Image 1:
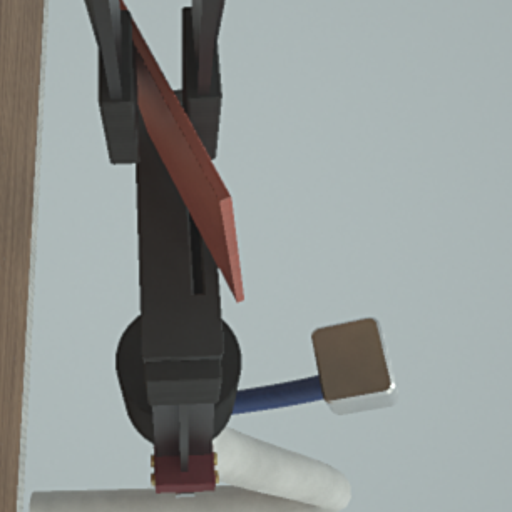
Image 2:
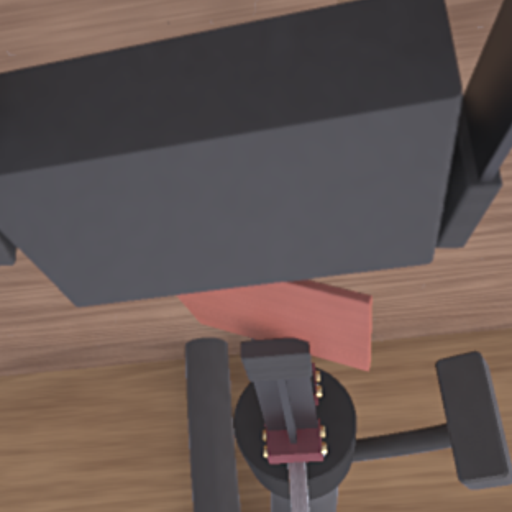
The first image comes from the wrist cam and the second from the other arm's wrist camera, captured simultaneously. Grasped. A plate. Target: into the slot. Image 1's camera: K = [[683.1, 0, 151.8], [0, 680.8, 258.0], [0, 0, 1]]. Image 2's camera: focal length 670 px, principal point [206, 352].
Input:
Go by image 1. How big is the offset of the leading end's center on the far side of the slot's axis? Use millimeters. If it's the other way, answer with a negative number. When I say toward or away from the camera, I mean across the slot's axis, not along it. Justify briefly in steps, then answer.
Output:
Image 1: leading end at [193, 211], slot at [192, 194]
Image 2: leading end at [245, 267], slot at [217, 267]
Let g be the gap along the axis, d the offset away from image 1's camera, and s the offset to the right in image 1
s ≈ 0.7 mm
In image 1 it looks -5.4 mm out along the axis: 0.4 g + 0.92 d = -5.4
In image 2 it looks 3.0 mm out along the axis: 0.5 g - 0.21 d + 0.84 s = 3.0
Solving: g = 2.0 mm, d = -6.7 mm
So: -6.7
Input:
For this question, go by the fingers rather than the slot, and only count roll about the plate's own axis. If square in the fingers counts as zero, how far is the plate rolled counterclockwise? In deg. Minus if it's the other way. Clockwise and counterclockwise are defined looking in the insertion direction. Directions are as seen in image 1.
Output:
+22
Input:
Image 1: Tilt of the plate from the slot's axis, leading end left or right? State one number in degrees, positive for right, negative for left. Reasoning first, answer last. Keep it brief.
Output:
Leading end at [193, 211]
50 mm back along its center line: [173, 137]
If it were straight, that would be at [198, 134]
The difference has a component of 25.0 px left
At about 4.13 px/mm, that's 25.0 / 4.13 = 6.1 mm
Its rear end leans asin(6.1 / 50) = 7° that way, so its leading end points right
So: +7
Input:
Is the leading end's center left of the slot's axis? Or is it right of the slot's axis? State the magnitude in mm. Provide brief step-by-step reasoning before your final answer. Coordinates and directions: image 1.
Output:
Leading end at [193, 211], slot at [192, 194]
Gap along the axis ≈ 2.1 mm
Pushed straight in, it lands at [193, 214]
Its miss has a component of 2.1 px right
Scale that way ≈ 3.17 px/mm
Offset = 2.1 / 3.17 = 0.7 mm
So: Right, 0.7 mm
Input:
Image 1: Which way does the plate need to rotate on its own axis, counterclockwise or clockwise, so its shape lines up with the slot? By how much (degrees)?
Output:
Clockwise, 22°
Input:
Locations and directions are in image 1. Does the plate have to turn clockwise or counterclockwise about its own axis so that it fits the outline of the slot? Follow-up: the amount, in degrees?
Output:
Clockwise, 22°
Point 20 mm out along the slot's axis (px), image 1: [194, 167]
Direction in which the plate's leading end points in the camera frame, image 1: [0.16, 0.30, 0.94]
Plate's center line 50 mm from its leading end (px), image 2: [271, 321]
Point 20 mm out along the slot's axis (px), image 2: [232, 300]
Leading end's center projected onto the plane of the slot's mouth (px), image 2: [243, 264]
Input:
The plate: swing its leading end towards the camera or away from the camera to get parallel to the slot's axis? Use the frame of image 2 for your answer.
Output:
Away
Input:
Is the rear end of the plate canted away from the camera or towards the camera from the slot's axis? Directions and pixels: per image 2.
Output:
Away
